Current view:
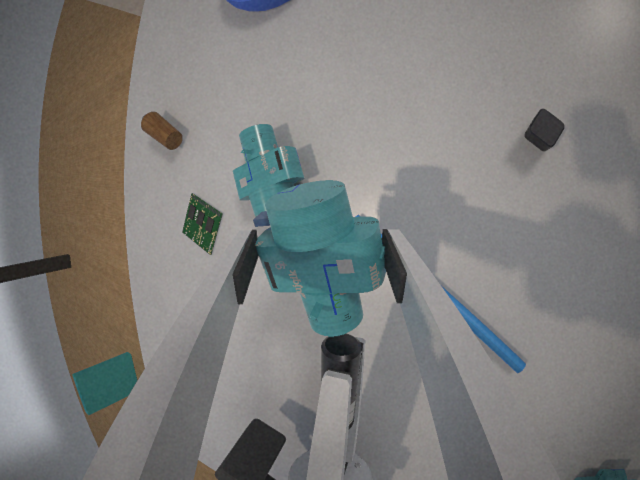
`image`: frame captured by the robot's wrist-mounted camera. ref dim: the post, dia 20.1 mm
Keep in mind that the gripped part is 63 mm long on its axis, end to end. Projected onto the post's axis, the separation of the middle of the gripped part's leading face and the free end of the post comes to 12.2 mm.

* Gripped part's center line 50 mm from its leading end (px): (312, 223)
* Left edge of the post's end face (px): (325, 343)
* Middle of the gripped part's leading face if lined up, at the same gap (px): (342, 325)
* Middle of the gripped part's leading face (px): (336, 317)
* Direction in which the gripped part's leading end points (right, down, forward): [0.22, 0.88, 0.42]
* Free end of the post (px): (341, 343)
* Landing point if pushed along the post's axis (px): (335, 336)
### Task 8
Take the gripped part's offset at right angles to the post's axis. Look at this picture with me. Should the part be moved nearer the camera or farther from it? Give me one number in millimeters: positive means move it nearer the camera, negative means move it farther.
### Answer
+5.4 mm
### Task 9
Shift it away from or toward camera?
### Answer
Toward
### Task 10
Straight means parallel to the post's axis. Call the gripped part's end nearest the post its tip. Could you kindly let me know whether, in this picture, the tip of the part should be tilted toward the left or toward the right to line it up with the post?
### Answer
The tip should be tilted toward the left.
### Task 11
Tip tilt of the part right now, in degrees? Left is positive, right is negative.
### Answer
-13°
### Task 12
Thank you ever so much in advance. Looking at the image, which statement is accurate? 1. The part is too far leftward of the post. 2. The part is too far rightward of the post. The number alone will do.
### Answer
1
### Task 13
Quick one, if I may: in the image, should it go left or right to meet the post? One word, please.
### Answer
right
